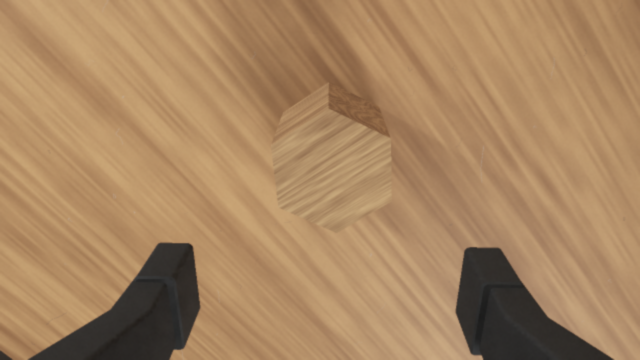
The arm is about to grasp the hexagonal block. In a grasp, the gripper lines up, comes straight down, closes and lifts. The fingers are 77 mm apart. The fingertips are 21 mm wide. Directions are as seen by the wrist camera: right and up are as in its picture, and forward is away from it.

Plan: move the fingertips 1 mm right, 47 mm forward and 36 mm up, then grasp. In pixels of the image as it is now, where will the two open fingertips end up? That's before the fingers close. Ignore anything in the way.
(230, 160) and (424, 162)

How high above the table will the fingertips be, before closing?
22 mm

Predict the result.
It's held firmly, and lifts cleanly.

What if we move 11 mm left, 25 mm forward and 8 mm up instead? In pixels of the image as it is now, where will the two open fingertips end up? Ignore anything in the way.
(184, 240) and (404, 243)
